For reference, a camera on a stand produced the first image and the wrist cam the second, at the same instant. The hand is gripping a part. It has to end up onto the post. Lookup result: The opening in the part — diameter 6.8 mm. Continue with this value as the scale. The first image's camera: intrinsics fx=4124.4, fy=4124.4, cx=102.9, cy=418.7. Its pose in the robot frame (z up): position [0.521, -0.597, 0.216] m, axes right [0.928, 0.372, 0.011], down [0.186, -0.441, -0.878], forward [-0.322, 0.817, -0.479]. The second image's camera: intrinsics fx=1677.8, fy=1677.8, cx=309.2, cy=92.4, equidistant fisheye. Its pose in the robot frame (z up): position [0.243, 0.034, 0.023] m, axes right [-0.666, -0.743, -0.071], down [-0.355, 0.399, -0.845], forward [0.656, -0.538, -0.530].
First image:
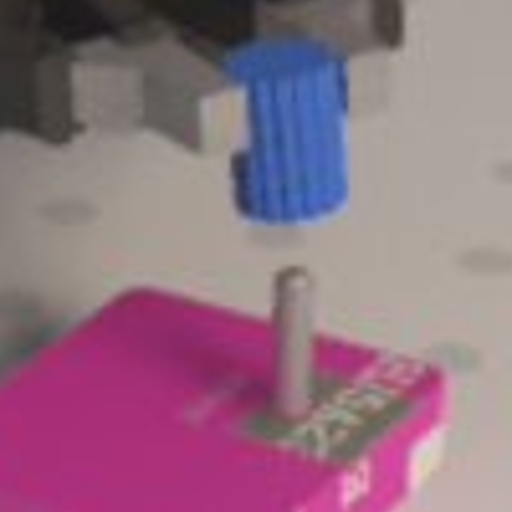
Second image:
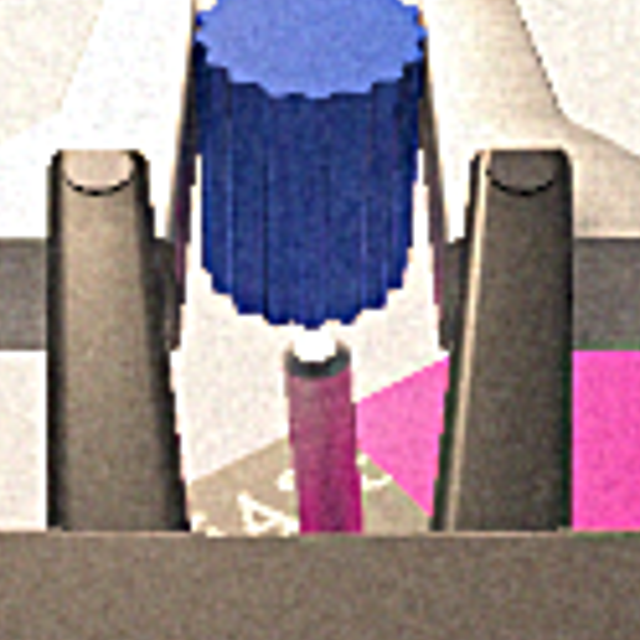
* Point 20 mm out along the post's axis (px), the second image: (298, 166)
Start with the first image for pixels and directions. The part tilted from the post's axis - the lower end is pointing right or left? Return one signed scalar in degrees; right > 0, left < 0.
7
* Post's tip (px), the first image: (294, 271)
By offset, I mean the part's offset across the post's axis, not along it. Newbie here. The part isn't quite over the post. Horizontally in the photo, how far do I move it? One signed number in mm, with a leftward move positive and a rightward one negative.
-0.8 mm
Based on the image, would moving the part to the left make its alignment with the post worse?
Yes
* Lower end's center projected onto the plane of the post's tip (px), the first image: (289, 266)
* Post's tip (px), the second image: (315, 345)
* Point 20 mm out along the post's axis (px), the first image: (298, 156)
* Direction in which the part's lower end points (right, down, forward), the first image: [0.11, 0.89, 0.44]
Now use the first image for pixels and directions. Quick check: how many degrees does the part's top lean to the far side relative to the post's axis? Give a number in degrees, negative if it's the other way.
2
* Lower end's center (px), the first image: (291, 200)
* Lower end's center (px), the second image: (305, 256)
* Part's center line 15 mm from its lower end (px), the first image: (283, 113)
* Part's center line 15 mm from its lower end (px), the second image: (309, 119)
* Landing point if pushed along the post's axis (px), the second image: (314, 357)
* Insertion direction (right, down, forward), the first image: [-0.01, 0.88, 0.48]
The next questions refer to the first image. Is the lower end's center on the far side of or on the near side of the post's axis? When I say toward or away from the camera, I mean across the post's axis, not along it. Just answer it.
Far side
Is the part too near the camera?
No
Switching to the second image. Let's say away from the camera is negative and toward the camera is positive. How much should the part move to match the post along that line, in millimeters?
-1.7 mm
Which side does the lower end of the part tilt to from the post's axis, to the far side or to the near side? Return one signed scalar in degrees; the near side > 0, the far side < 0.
-5
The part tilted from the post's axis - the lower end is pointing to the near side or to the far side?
Far side
